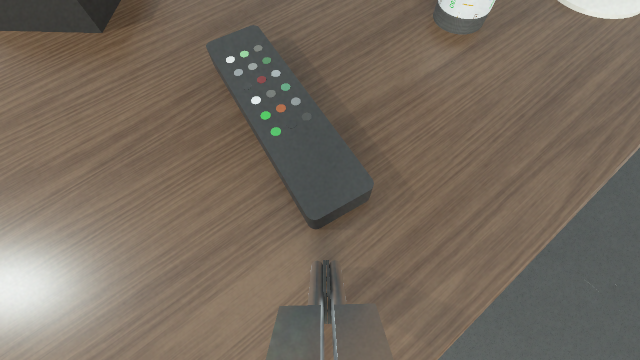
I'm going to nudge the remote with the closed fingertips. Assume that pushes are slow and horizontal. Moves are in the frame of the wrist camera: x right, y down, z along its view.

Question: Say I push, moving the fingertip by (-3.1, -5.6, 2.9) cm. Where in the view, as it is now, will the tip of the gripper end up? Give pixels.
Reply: (279, 175)

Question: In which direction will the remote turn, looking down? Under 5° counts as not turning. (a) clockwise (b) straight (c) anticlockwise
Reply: b
